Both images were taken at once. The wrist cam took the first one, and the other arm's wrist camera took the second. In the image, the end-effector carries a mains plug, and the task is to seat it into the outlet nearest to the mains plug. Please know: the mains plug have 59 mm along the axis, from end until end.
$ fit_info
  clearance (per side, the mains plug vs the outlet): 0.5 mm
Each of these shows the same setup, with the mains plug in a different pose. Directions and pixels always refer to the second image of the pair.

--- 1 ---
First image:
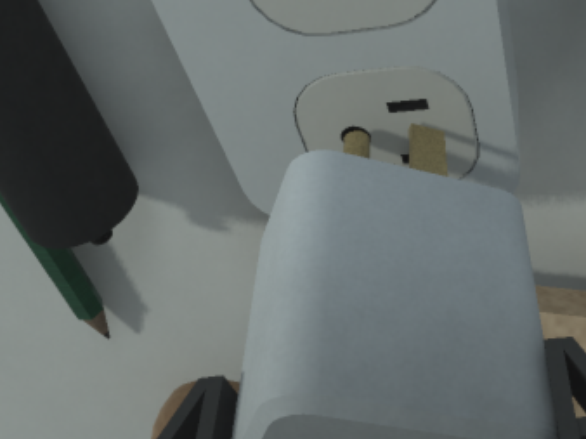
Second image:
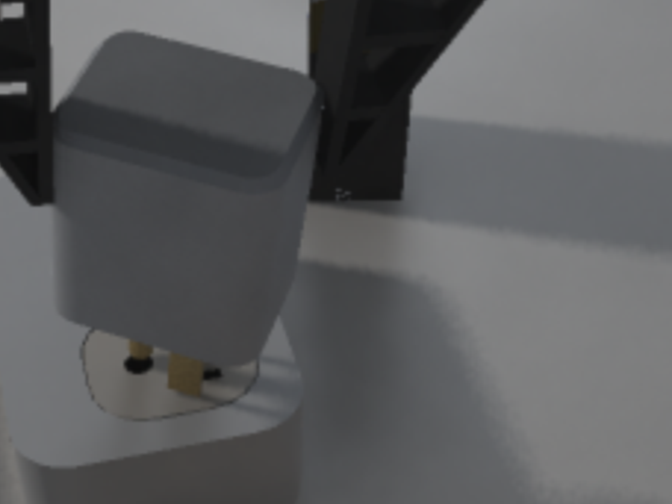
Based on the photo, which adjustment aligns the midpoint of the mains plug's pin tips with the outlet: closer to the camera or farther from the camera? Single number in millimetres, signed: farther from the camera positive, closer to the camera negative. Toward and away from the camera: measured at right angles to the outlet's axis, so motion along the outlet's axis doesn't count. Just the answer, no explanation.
1.7
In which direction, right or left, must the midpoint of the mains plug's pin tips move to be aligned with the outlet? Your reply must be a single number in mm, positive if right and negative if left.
-0.2

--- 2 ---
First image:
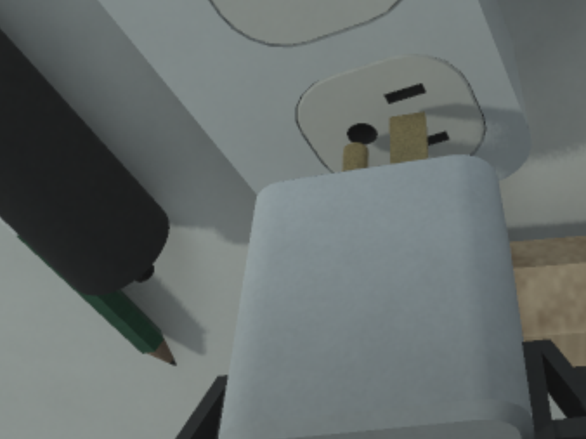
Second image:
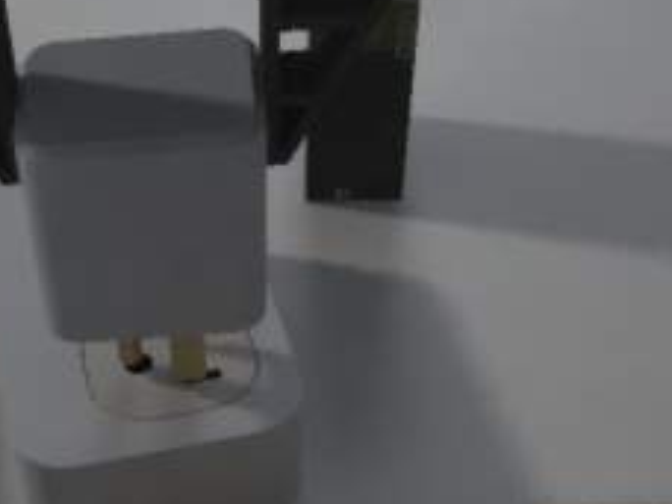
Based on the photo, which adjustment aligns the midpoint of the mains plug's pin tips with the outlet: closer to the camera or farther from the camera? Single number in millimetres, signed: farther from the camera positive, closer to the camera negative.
2.0
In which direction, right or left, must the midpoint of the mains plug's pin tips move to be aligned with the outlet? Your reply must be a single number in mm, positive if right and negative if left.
1.4

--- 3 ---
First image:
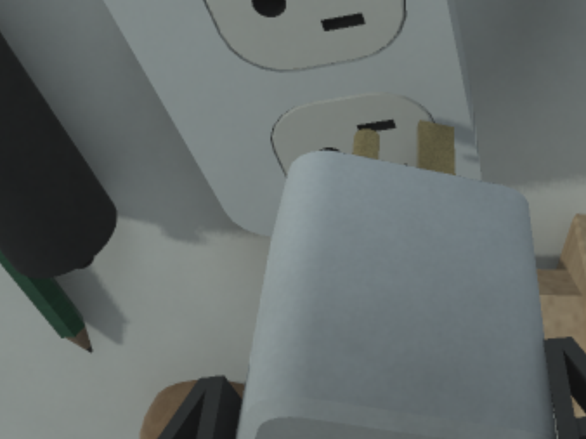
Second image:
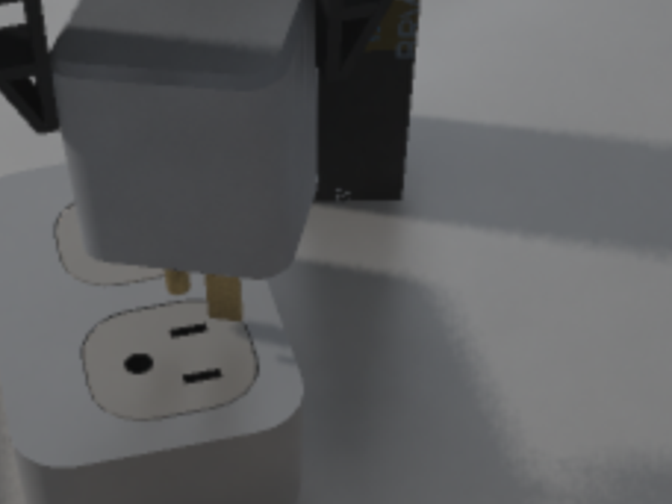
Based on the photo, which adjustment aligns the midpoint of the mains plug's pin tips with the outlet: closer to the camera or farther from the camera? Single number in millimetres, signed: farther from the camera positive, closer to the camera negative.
-9.7
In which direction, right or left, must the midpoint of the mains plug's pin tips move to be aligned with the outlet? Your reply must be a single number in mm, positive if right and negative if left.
-8.3

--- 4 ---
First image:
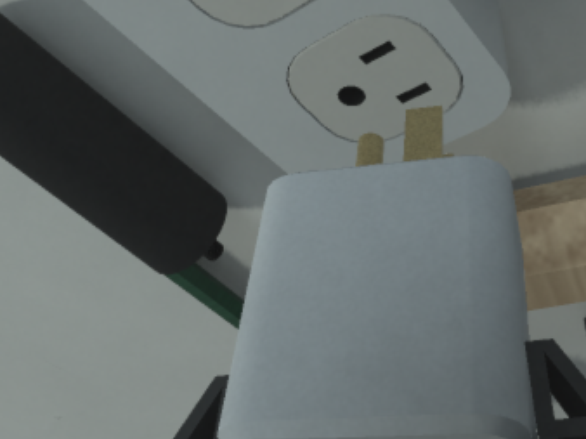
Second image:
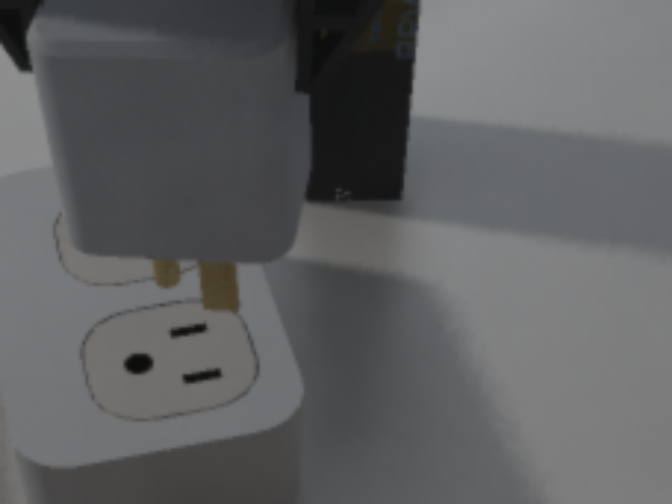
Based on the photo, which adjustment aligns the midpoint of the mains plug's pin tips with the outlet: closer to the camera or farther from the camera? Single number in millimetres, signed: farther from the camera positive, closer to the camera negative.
-0.6
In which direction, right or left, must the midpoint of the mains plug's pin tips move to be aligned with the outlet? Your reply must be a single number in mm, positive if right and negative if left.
-6.7
